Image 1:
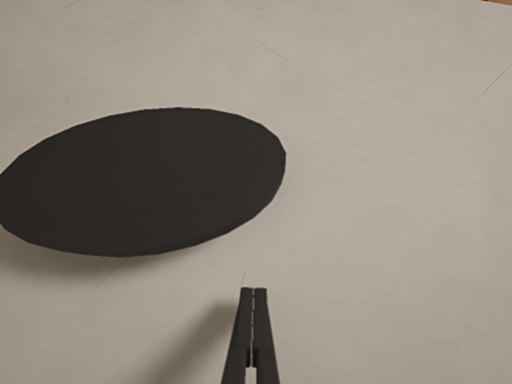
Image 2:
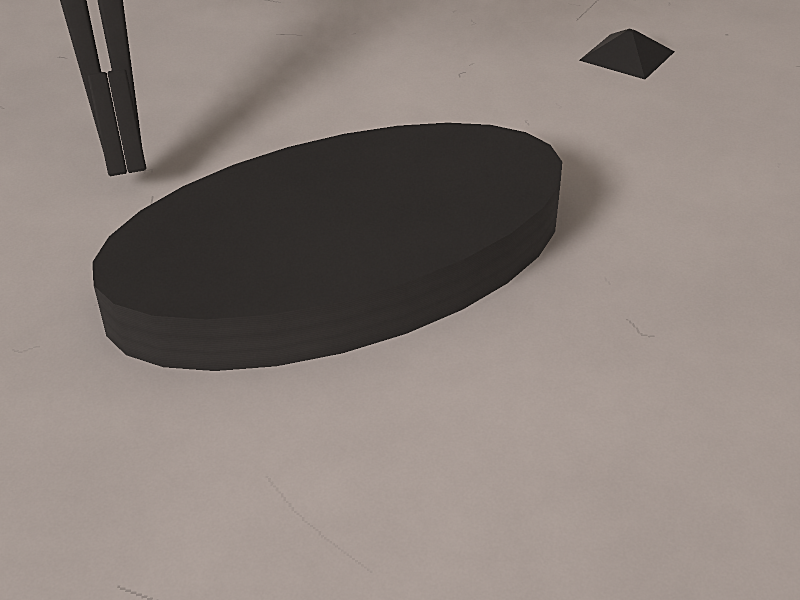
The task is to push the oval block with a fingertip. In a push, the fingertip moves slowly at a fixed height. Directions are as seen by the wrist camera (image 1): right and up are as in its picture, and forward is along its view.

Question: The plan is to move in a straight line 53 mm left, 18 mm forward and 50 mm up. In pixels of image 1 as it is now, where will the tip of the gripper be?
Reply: (159, 193)

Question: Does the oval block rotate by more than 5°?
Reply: No.

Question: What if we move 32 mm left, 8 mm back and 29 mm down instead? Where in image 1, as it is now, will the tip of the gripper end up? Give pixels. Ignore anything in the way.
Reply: (184, 366)

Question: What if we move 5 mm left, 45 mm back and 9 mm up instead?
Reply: (236, 328)
